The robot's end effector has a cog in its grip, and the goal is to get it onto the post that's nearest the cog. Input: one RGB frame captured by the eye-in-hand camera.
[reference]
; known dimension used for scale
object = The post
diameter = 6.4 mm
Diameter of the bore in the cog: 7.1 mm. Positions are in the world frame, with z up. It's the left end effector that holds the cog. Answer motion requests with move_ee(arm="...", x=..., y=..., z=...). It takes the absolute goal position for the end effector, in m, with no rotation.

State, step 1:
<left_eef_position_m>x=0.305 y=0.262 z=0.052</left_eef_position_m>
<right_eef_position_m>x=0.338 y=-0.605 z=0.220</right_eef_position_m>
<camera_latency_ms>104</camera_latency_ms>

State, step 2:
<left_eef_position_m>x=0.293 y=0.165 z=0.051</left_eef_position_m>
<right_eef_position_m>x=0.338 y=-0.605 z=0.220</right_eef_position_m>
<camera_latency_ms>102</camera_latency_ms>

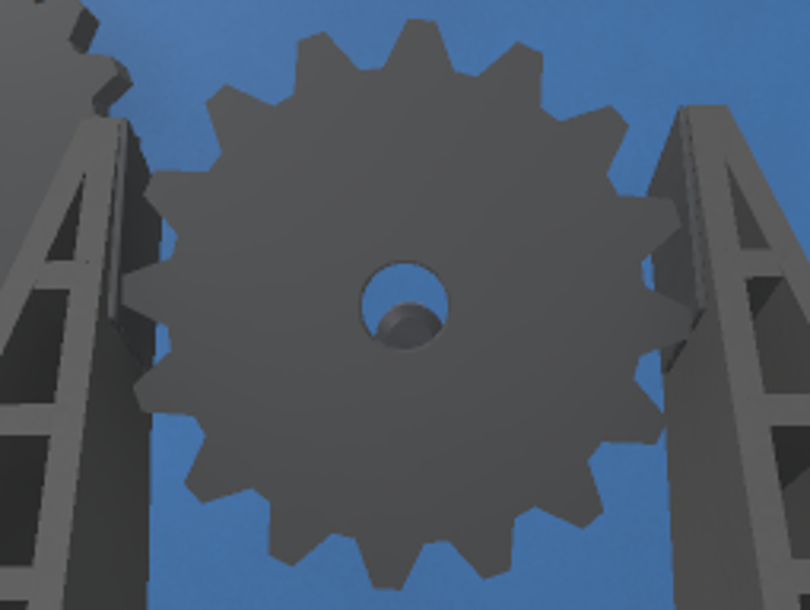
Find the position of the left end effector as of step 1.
x=0.305 y=0.262 z=0.052
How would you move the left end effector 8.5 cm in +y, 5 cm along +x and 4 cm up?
move_ee(arm="left", x=0.343, y=0.250, z=0.091)
